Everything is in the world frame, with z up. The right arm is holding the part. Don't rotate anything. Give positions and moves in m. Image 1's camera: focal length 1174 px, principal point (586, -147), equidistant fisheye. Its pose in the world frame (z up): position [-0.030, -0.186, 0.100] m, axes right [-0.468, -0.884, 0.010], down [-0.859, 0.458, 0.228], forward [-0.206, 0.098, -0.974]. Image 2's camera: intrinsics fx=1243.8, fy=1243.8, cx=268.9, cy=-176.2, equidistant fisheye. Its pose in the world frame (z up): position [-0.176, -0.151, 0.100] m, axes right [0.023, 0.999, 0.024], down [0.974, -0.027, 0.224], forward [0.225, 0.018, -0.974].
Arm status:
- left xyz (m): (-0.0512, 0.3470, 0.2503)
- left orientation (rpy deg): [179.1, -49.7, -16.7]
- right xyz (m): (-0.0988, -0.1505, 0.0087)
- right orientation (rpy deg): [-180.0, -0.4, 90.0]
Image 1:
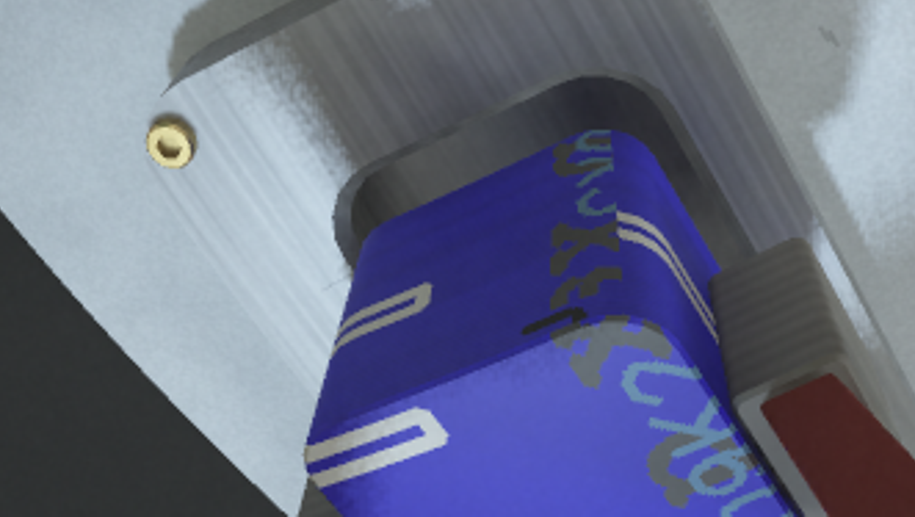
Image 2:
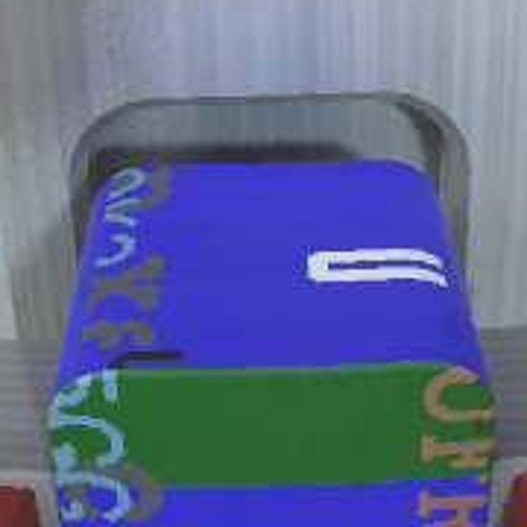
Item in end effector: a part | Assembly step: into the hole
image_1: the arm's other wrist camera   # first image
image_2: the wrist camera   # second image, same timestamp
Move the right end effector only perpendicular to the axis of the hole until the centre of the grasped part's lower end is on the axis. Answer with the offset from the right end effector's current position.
(0.0001, 0.0005, 0.0000)
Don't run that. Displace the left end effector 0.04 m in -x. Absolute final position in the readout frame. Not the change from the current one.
(-0.0912, 0.3470, 0.2503)
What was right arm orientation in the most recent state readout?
[-180.0, -0.4, 90.0]
